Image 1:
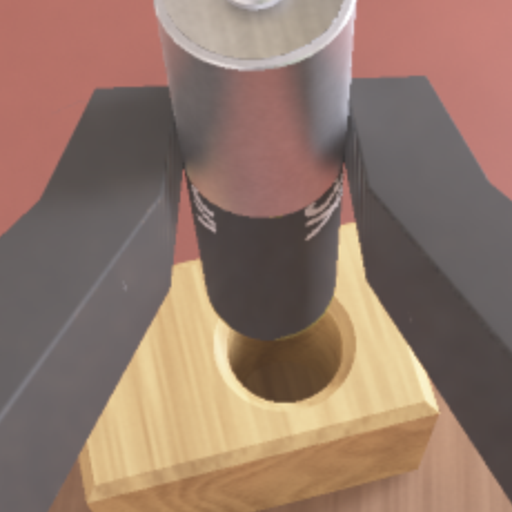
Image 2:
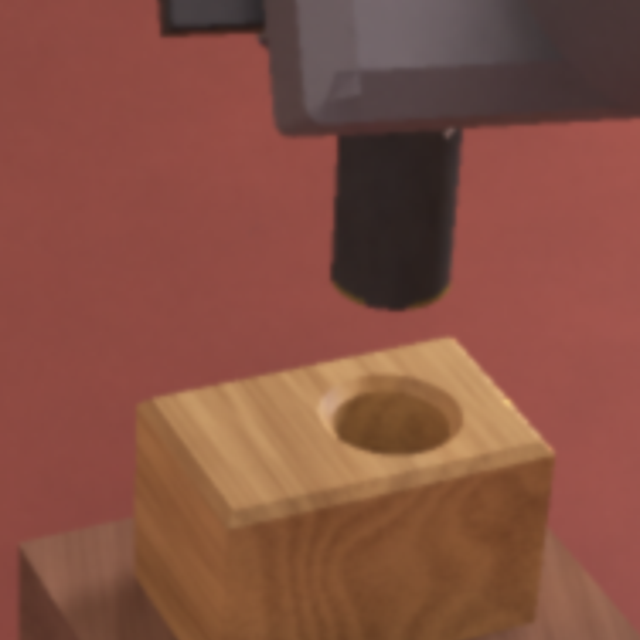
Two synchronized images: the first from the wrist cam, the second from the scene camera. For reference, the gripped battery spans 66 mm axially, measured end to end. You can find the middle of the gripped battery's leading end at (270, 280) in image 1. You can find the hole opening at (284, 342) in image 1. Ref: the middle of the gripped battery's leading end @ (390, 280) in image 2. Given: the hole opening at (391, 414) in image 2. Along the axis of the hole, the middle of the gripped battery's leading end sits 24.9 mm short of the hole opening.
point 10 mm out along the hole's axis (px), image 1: (284, 318)
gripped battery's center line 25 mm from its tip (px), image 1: (266, 195)
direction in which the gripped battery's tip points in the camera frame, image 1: [0.03, 0.47, 0.88]
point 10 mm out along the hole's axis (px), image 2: (395, 361)
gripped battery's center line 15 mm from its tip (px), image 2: (396, 194)
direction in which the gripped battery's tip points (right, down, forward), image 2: [-0.07, 0.78, 0.62]
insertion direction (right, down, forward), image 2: [-0.08, 0.78, 0.61]
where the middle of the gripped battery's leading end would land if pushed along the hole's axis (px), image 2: (379, 415)
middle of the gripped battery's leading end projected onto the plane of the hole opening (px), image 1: (272, 344)

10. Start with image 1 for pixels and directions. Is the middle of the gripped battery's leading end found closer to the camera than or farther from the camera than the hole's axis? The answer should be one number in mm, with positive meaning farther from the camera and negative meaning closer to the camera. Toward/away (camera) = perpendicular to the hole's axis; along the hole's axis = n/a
-0.2

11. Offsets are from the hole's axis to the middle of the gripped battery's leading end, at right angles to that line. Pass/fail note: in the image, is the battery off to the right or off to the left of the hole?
Off to the left

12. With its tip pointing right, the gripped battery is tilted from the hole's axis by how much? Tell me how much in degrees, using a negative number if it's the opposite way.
0.5
